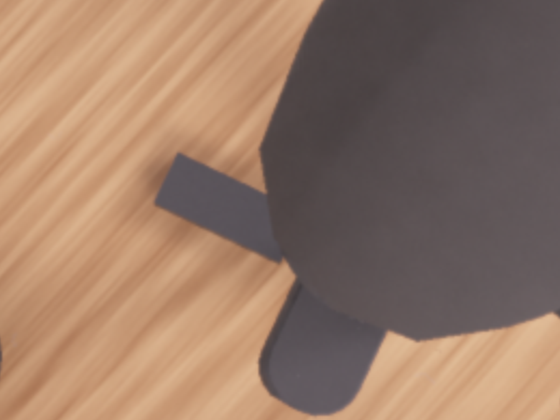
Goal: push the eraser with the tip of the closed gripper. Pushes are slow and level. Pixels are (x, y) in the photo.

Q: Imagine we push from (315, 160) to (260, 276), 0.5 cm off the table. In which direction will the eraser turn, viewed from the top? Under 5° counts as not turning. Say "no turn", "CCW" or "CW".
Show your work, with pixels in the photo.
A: In the photo, it goes mostly down.
The center of mass is at (229, 209).
The push's line passes right of the center of mass.
Pushing down, right of the center of mass, turns it clockwise.
Answer: CW
